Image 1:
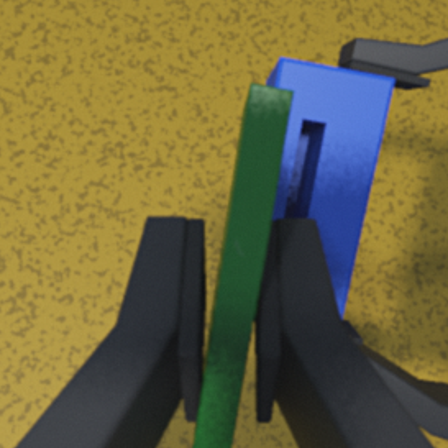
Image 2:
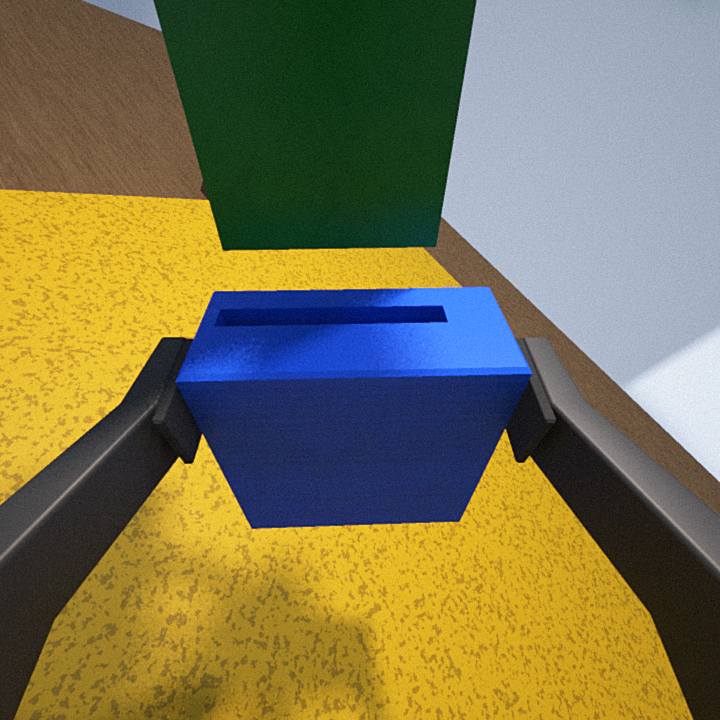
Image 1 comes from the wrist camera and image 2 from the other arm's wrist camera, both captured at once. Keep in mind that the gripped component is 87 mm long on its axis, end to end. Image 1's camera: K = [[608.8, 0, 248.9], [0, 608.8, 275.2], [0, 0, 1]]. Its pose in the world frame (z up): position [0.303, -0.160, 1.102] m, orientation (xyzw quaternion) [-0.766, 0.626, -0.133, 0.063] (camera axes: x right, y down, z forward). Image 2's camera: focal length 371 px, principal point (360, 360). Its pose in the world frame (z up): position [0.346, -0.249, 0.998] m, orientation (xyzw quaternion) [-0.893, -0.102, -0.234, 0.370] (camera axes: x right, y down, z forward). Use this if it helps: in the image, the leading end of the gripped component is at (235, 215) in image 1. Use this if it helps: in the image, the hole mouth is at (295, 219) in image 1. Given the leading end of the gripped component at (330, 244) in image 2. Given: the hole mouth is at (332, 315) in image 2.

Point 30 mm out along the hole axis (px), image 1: (307, 238)
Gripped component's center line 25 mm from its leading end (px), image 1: (235, 230)
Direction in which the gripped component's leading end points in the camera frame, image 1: [-0.02, -0.23, 0.97]
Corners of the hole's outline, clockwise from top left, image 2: (220, 309), (442, 305), (448, 322), (213, 326)
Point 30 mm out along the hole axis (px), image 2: (324, 181)
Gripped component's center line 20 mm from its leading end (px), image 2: (326, 156)
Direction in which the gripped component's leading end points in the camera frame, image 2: [-0.01, 0.71, 0.71]
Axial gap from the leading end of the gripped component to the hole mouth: 0.9 cm
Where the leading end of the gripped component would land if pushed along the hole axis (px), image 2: (332, 277)
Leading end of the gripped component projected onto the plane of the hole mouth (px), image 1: (235, 210)

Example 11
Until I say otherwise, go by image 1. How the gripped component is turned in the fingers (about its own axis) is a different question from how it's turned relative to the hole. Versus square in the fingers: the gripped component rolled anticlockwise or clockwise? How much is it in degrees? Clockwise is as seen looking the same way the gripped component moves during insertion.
8 deg clockwise

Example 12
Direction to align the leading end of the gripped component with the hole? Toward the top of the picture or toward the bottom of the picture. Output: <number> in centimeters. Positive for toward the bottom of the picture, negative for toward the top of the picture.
0.3

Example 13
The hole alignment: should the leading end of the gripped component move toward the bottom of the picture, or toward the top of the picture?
Down

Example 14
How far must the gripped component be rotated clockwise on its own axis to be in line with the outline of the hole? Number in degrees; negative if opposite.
1

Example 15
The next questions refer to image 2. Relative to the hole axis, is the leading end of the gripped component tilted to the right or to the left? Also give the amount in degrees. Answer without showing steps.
0 deg
